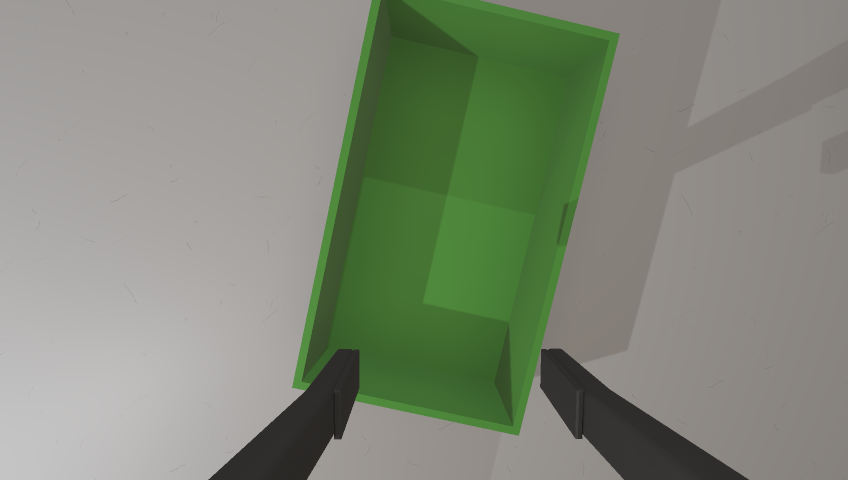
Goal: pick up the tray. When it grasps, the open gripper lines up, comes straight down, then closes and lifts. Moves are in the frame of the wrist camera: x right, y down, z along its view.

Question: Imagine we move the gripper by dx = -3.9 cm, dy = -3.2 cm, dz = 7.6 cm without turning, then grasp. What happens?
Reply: It's held firmly, and lifts cleanly.
